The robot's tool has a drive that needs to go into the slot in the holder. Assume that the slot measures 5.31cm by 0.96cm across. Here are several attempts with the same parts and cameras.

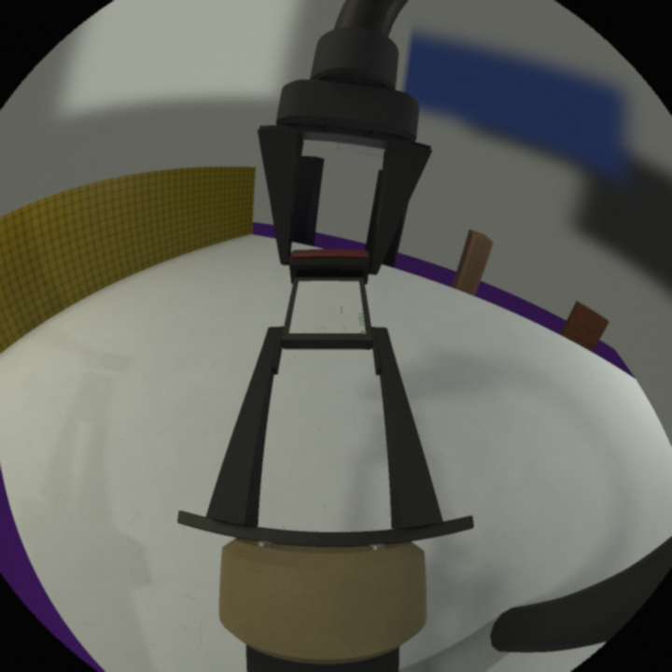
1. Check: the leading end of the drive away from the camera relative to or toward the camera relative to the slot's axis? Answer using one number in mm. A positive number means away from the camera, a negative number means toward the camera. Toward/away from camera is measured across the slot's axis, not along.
0.0
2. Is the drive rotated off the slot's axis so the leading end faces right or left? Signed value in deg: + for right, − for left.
0
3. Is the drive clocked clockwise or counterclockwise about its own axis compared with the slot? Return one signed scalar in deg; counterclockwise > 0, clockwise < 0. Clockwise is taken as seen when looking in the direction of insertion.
0
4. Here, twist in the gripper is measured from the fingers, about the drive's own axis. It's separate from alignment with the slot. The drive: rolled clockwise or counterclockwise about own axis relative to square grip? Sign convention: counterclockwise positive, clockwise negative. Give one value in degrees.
0
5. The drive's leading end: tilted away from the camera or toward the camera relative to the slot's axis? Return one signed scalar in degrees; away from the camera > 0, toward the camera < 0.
0

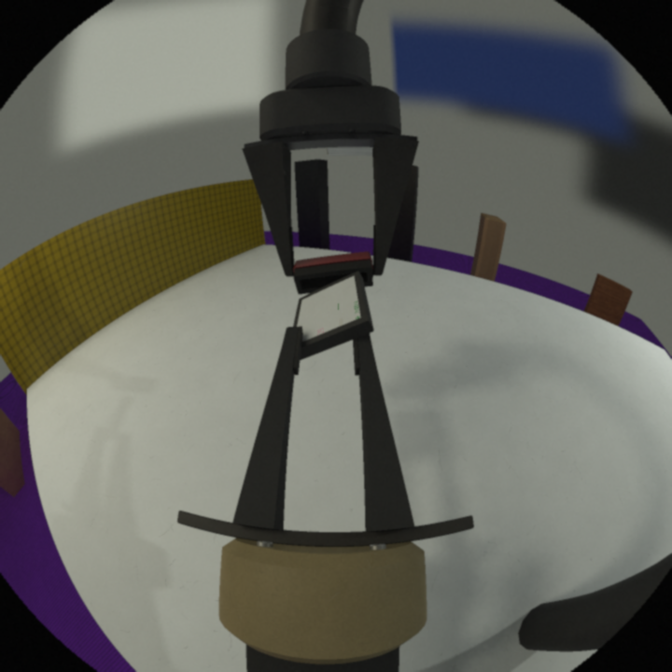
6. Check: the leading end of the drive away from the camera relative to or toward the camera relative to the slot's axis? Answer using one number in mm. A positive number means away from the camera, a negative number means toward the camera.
1.9
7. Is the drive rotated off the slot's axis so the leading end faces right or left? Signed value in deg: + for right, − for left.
0
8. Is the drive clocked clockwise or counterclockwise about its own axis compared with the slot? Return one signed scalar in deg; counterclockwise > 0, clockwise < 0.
19
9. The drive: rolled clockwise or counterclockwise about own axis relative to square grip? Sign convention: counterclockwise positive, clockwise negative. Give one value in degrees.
28
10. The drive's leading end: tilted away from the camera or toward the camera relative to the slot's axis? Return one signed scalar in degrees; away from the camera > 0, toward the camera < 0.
7

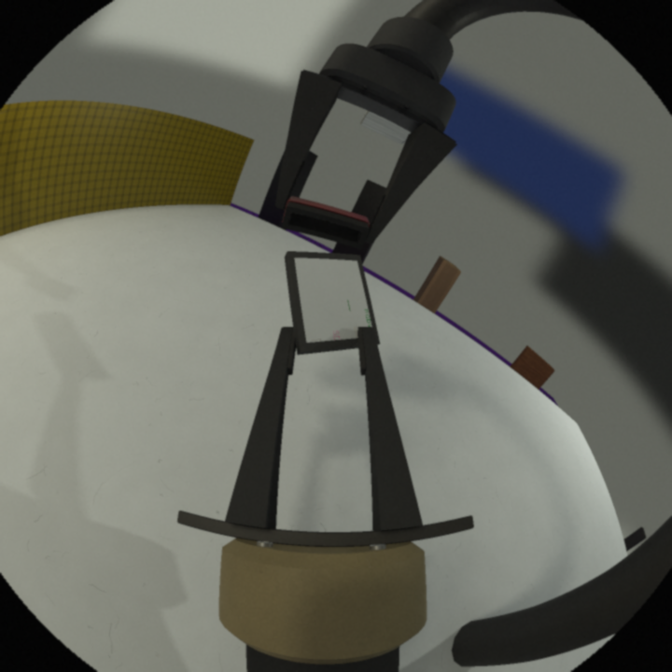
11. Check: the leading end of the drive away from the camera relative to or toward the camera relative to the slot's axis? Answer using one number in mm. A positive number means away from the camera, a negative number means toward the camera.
11.2
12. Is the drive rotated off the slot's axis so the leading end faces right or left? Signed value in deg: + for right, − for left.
-12
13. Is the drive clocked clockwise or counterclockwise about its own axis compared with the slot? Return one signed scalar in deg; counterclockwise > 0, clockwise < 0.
-3
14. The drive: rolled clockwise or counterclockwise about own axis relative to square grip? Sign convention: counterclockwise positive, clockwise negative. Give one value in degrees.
-23
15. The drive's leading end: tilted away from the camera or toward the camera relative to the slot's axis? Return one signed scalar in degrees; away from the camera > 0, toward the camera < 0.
-32

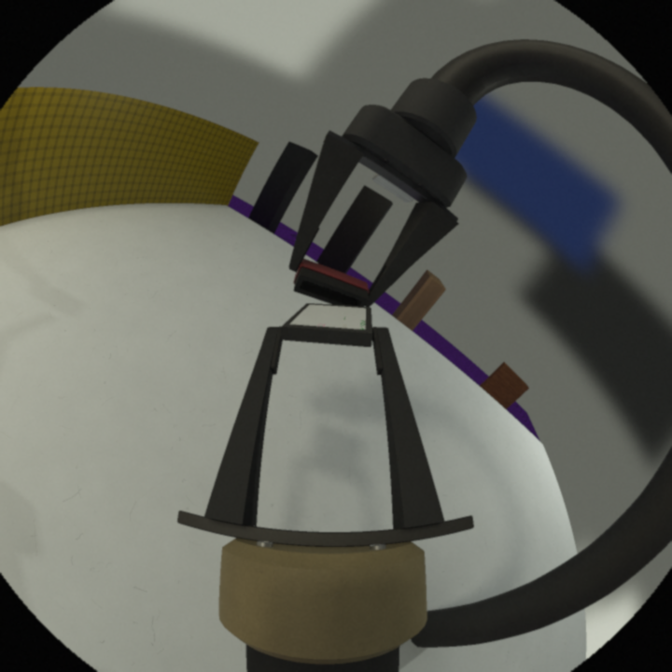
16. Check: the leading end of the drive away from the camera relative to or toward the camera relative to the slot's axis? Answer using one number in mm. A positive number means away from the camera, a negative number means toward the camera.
2.7
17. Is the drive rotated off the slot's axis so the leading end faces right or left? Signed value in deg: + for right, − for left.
7
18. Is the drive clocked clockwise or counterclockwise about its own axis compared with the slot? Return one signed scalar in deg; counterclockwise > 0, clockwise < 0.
24
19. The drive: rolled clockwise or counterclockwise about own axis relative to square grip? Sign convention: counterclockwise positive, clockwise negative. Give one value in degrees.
-2
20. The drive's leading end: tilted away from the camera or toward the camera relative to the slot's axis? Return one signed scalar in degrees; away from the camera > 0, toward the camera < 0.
27

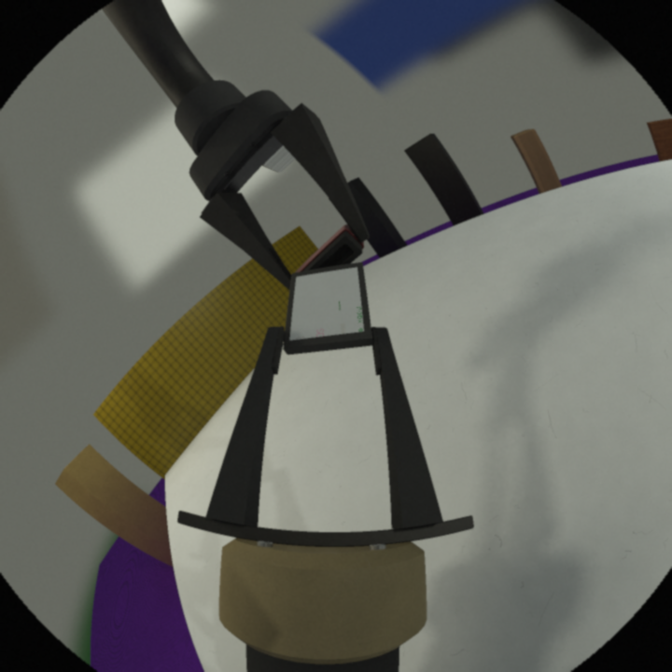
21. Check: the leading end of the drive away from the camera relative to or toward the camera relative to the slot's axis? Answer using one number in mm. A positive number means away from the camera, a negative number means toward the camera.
-2.2
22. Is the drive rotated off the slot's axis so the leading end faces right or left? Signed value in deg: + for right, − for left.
-8
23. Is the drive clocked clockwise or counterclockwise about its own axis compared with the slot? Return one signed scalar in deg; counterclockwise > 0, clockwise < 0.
-35
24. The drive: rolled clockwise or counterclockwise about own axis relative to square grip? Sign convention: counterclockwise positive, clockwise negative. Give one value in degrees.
11
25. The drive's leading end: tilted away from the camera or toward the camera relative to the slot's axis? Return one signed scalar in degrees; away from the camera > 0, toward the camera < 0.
-14

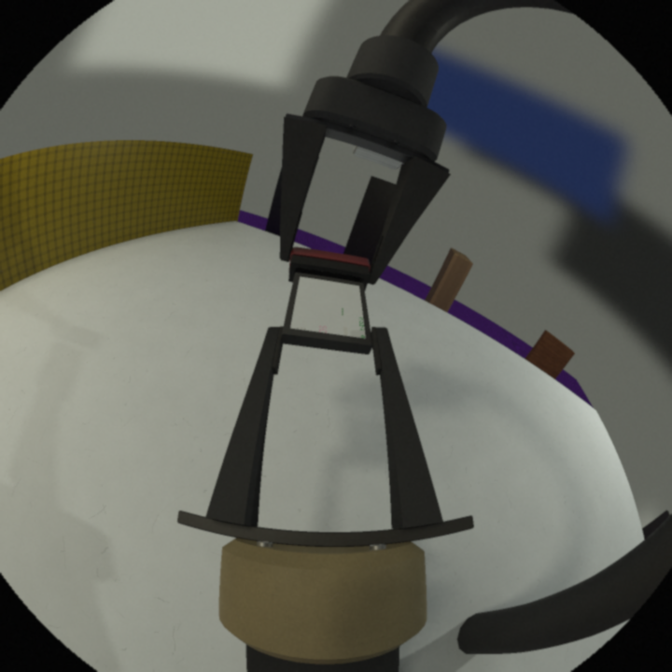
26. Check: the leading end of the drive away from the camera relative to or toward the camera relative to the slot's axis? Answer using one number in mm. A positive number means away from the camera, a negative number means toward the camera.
-0.4
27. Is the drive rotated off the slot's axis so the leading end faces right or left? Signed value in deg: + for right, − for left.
0
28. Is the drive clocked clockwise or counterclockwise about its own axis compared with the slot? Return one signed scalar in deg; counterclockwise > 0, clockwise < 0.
0
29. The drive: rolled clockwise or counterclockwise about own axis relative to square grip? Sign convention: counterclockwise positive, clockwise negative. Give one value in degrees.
-11
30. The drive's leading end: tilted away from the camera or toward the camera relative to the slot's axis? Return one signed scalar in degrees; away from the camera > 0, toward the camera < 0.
0

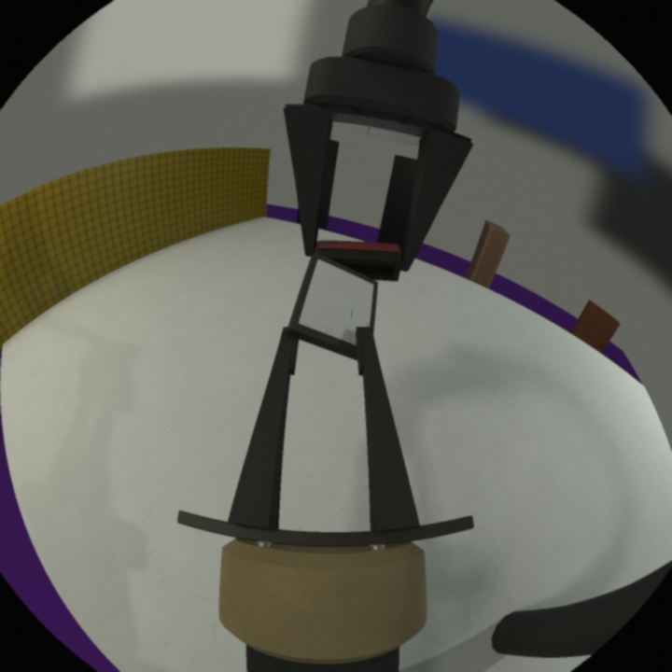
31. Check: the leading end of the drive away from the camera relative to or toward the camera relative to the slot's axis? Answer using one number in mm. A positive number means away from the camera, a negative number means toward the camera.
-0.6
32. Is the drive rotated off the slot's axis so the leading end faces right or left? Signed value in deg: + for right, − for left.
7
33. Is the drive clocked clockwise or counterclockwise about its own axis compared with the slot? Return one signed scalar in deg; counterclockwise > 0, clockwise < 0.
-26
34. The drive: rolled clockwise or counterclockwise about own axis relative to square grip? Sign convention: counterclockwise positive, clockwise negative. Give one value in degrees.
-25
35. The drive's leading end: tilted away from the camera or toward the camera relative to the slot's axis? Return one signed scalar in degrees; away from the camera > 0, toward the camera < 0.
-9

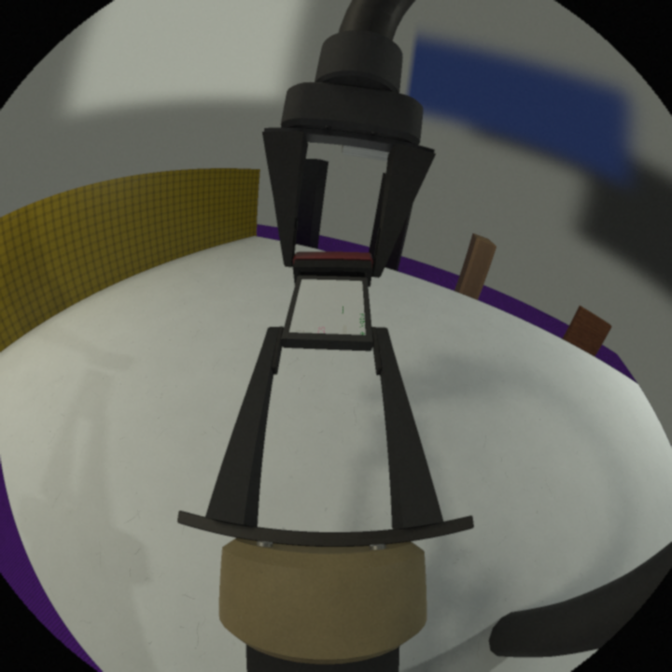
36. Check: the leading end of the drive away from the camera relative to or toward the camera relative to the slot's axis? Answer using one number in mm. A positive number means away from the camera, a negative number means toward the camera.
-2.8
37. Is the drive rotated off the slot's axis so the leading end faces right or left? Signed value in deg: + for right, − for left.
1
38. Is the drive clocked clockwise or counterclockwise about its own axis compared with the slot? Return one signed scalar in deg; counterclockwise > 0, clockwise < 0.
0
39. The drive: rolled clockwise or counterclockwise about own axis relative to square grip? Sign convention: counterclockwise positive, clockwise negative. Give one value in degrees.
0
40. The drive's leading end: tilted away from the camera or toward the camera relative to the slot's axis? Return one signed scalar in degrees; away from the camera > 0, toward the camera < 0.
-2
